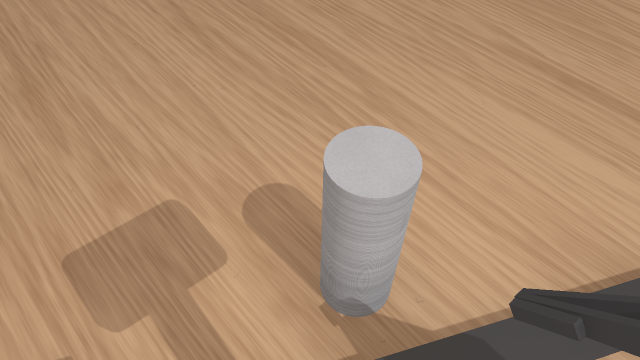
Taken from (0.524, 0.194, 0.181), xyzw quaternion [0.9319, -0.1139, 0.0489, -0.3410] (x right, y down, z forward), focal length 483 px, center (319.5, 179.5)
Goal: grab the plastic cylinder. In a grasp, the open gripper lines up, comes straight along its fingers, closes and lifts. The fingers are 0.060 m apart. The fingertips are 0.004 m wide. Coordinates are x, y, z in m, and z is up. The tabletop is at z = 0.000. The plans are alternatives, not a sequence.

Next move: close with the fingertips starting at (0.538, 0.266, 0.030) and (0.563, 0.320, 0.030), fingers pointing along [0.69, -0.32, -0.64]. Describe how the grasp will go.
The fingers miss it, and close on air.

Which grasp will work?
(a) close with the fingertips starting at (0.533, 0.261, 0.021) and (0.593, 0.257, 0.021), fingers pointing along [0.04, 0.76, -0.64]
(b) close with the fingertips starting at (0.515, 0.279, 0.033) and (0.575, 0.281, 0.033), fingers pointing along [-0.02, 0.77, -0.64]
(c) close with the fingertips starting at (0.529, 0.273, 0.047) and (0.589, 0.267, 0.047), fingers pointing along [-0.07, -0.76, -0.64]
(c)

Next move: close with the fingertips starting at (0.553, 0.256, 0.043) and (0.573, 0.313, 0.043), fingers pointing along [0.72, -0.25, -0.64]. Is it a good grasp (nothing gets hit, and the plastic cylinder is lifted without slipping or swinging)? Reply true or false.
true

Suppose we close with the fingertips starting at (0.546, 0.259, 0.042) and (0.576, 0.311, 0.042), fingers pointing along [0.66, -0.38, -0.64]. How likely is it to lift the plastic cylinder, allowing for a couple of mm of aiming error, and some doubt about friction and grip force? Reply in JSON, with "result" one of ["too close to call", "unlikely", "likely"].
{"result": "likely"}

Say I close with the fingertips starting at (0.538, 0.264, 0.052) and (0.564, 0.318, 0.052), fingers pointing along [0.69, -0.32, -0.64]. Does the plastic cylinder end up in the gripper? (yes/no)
no

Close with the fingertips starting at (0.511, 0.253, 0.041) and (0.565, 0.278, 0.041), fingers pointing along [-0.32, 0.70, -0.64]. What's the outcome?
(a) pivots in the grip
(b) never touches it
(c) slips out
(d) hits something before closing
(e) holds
d
